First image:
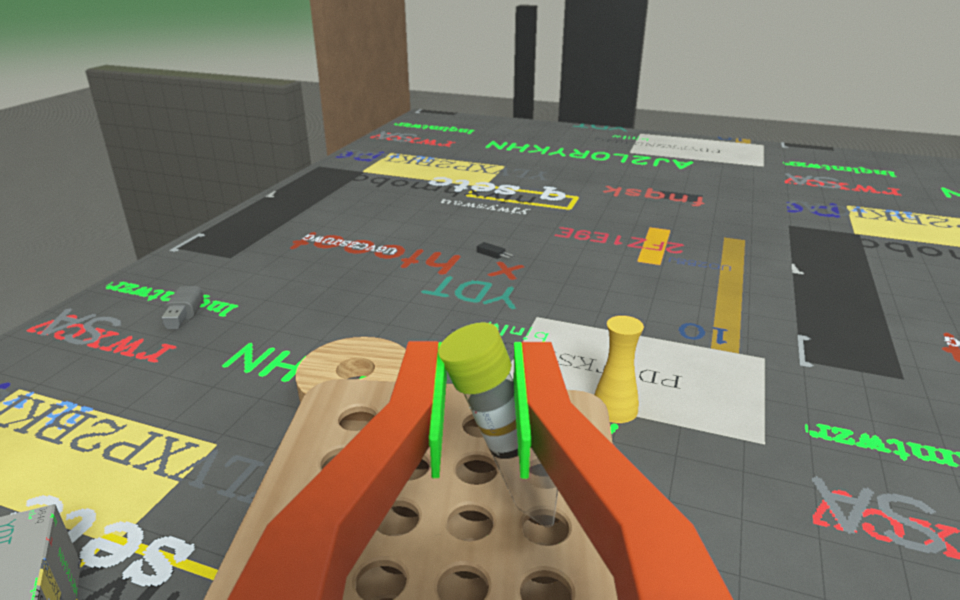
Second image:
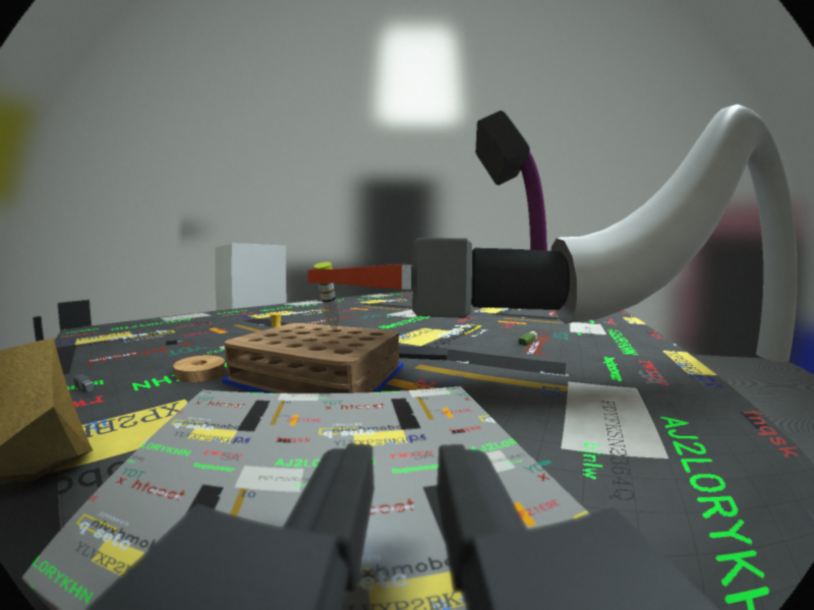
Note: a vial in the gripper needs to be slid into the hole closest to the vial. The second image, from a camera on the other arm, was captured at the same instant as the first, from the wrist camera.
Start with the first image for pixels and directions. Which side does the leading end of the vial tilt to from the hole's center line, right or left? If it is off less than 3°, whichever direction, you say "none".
Right

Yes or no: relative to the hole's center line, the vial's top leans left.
Yes
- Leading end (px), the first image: [548, 523]
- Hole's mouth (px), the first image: [545, 525]
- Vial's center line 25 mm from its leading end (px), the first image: [520, 459]
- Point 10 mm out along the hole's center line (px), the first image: [547, 499]
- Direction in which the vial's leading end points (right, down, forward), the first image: [0.34, 0.82, 0.45]
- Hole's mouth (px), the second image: [334, 330]
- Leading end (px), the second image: [334, 329]
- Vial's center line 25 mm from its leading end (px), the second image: [330, 306]
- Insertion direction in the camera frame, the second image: [-0.01, 0.99, 0.11]
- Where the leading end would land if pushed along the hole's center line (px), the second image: [334, 330]
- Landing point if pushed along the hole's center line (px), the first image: [548, 524]

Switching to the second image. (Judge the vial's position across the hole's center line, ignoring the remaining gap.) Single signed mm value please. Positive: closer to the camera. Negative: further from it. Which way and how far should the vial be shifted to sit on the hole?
0.7

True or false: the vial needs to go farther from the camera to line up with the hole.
False

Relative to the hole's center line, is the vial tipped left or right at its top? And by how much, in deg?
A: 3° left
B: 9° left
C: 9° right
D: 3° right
B

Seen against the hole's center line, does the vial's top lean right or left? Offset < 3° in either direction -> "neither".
Left
